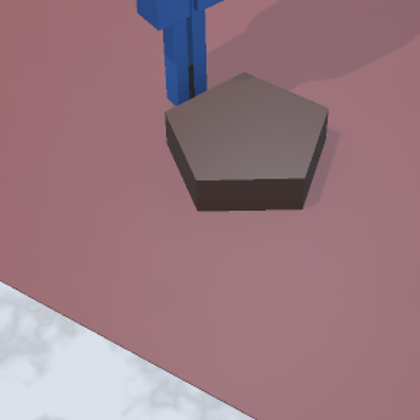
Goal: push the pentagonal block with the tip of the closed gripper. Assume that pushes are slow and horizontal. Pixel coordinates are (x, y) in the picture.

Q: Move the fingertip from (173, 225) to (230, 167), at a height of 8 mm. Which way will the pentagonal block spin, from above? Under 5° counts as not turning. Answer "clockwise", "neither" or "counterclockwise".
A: neither
